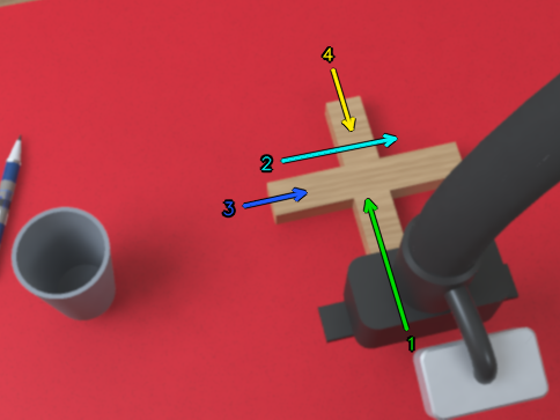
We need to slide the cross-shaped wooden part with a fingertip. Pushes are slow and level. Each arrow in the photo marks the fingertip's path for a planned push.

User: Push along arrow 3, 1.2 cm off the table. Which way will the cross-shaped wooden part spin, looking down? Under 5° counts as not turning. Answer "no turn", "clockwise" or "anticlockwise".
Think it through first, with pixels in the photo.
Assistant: The push goes from (244, 205) to (304, 192).
In the photo, it goes mostly right.
The center of mass is at (365, 183).
The push's line passes through the center of mass.
Pushing right, through the center of mass, slides it with almost no turn.
Answer: no turn
